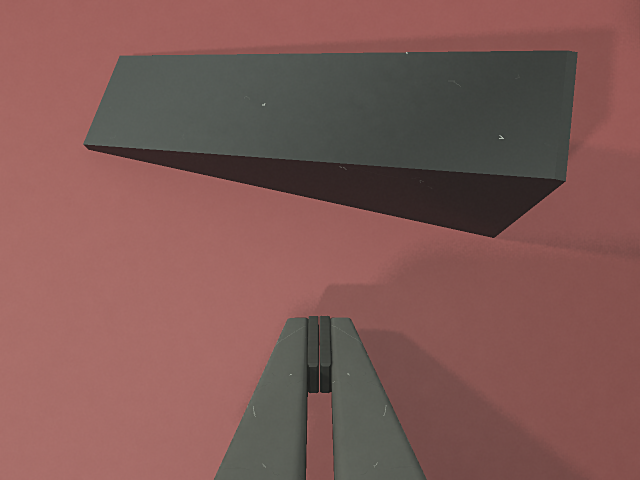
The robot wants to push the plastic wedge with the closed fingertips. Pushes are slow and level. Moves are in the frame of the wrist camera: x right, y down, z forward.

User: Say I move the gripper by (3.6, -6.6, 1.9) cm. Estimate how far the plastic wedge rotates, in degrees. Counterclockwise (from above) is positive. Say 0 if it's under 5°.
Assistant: 39

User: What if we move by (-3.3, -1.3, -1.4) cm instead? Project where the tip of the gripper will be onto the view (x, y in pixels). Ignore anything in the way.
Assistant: (148, 278)

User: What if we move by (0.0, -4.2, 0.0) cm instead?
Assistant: (319, 141)
